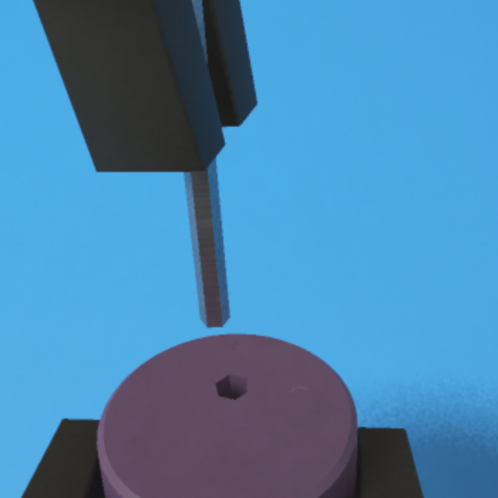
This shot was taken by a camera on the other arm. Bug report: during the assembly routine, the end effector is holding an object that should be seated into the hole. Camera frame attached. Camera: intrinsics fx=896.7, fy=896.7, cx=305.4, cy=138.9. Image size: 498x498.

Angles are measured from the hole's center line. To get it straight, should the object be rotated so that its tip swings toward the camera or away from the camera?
Toward the camera
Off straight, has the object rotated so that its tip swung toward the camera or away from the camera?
Away from the camera
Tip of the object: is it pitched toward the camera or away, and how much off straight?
Away, 3°
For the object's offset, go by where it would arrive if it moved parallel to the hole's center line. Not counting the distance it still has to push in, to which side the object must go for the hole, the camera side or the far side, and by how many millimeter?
To the camera side, 6 mm.
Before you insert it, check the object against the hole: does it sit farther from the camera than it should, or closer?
Farther
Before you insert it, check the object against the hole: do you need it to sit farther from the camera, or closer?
Closer
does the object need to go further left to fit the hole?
no
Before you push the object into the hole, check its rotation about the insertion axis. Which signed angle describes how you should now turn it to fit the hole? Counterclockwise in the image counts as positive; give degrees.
-21°
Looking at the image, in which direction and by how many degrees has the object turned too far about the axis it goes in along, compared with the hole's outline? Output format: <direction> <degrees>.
counterclockwise 21
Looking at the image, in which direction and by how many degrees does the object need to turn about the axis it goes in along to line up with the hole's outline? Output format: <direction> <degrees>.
clockwise 21
